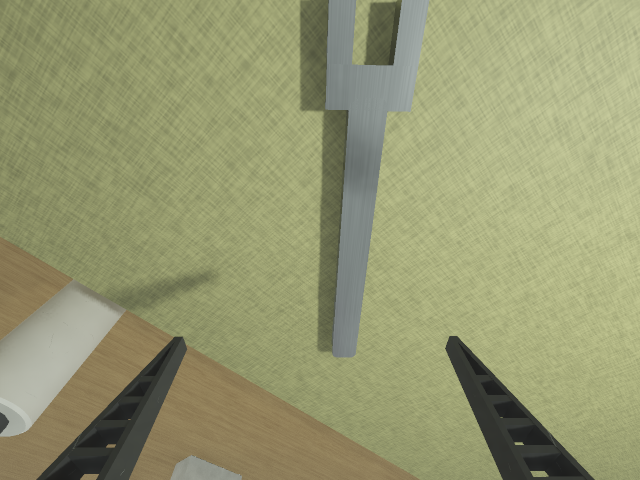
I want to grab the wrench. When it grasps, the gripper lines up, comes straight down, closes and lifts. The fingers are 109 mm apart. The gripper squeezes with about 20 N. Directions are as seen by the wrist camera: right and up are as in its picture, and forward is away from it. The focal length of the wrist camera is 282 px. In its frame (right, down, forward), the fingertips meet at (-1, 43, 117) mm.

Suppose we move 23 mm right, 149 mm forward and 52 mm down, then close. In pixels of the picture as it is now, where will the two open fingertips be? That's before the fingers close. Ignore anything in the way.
(285, 340) and (400, 340)

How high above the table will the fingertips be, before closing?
6 mm

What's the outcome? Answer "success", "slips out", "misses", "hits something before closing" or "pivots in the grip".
pivots in the grip

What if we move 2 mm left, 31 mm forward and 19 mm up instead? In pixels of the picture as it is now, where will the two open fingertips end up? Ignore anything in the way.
(210, 285) and (417, 285)

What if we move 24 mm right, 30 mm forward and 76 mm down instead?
(259, 467) and (467, 466)
